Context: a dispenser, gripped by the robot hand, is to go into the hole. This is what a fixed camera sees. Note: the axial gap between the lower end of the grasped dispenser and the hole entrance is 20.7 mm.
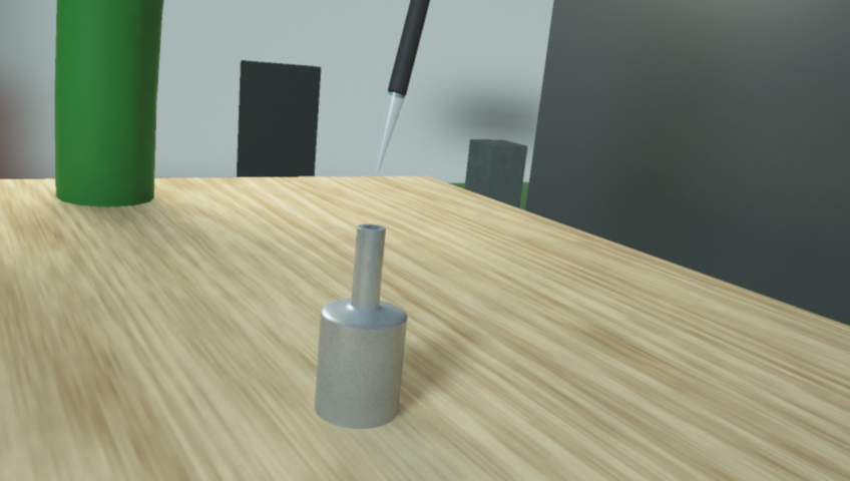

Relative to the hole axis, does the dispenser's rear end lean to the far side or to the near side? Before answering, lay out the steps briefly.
If it were straight, the dispenser would be seen about 81° from end-on
It's seen about 97° from end-on
Its rear end leans 97 - 81 = 16° to the far side, so its tip points to the near side
Answer: far side
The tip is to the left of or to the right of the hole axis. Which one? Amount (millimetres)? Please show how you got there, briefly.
Tip at [376, 172], hole at [371, 227]
Gap along the axis ≈ 20.7 mm
Pushed straight in, it lands at [372, 226]
Its miss has a component of 0.4 px right
Scale that way ≈ 2.66 px/mm
Offset = 0.4 / 2.66 = 0.2 mm
Answer: 0.2 mm right
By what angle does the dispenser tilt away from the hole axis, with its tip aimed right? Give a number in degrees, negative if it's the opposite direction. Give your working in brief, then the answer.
Tip at [376, 172]
50 mm back along its center line: [409, 43]
If it were straight, that would be at [388, 33]
The difference has a component of 22.6 px right
At about 2.76 px/mm, that's 22.6 / 2.76 = 8.2 mm
Its rear end leans asin(8.2 / 50) = 9° that way, so its tip points left
Answer: -9
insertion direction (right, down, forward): [-0.10, 0.96, 0.25]
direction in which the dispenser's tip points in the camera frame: [-0.24, 0.97, -0.05]
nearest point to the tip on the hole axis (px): [376, 172]
